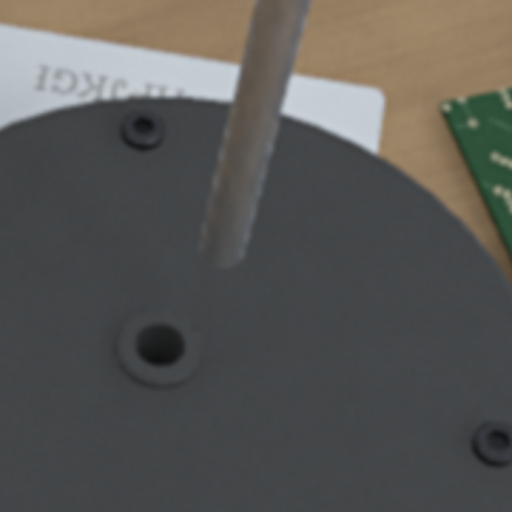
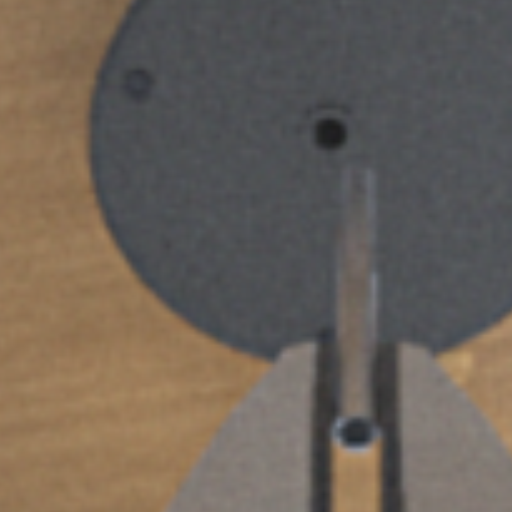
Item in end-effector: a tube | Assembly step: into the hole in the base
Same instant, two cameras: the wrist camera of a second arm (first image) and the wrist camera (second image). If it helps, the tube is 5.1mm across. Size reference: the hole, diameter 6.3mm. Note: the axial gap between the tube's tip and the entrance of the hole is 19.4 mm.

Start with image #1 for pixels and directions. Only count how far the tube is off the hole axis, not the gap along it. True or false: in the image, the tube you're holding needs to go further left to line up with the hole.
True

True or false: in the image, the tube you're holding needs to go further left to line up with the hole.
True
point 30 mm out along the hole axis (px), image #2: (326, 203)
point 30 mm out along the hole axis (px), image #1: (192, 200)
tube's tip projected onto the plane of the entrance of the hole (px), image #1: (198, 340)
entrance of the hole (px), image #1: (160, 345)

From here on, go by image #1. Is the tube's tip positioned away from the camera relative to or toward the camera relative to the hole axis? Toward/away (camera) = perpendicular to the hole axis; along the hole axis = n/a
away
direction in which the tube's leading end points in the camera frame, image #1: [-0.01, 0.43, 0.90]
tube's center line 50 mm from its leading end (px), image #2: (356, 320)
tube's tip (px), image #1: (221, 249)
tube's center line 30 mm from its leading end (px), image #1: (264, 75)
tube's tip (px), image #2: (357, 177)
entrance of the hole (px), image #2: (329, 134)
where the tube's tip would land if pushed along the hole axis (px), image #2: (357, 133)

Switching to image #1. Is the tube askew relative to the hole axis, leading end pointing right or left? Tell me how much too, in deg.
right, 0.3°
